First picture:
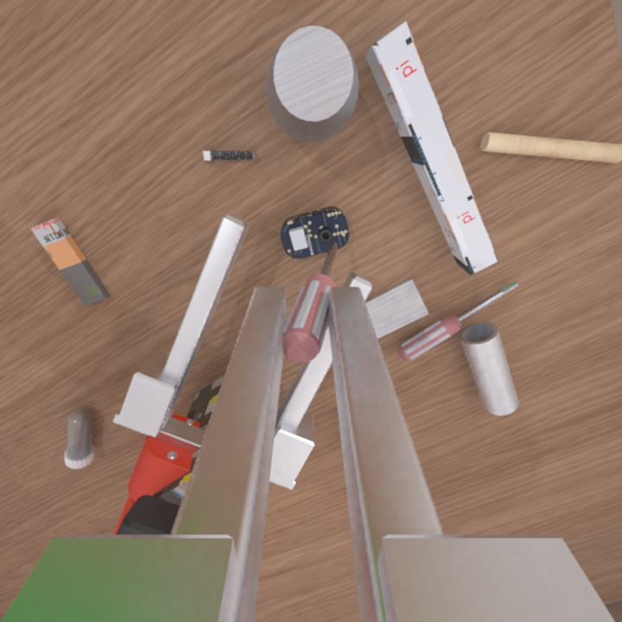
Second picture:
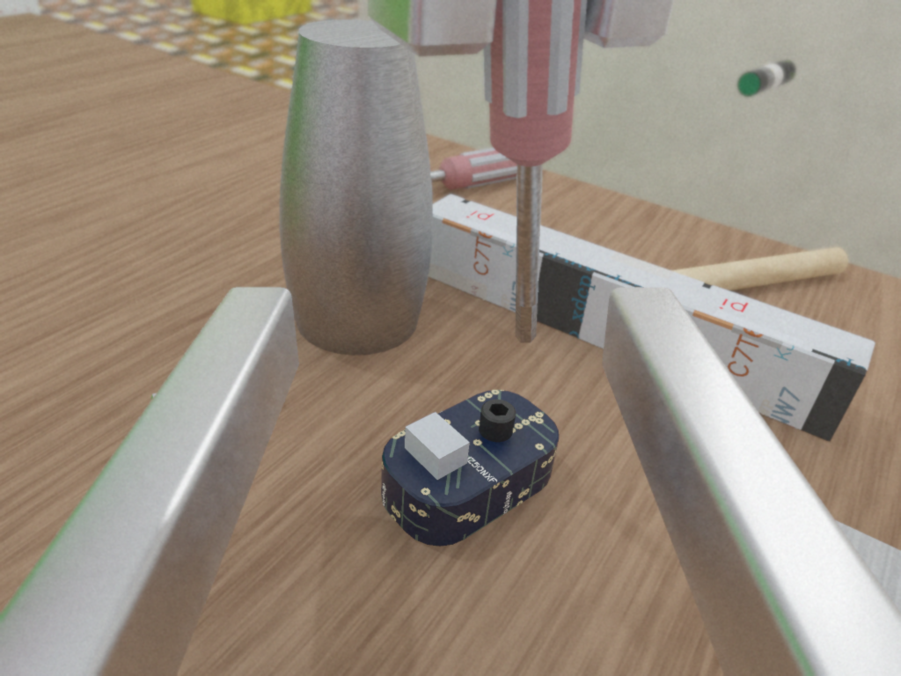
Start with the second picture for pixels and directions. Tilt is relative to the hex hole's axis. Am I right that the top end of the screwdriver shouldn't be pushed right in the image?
No
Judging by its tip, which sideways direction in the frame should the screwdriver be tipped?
Left
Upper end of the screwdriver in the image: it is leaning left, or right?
left
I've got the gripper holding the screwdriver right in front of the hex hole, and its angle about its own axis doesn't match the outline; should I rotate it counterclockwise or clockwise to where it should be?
Rotate it 15° counterclockwise.
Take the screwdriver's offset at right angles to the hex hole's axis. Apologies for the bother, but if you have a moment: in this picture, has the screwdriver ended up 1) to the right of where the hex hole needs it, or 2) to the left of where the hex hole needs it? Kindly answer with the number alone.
1
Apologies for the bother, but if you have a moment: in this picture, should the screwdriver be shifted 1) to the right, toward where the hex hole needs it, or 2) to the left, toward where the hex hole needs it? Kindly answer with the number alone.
2
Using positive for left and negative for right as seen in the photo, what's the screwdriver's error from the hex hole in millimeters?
-3.0 mm
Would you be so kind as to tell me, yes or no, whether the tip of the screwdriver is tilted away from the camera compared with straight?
Yes
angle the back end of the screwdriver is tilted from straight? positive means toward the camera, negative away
+12°
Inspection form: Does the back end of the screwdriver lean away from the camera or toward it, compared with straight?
The back end leans 12° toward the camera.
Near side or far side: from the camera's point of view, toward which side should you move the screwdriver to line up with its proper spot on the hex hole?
Near side
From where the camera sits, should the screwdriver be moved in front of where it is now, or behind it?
in front
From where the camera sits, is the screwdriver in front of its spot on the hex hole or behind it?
behind
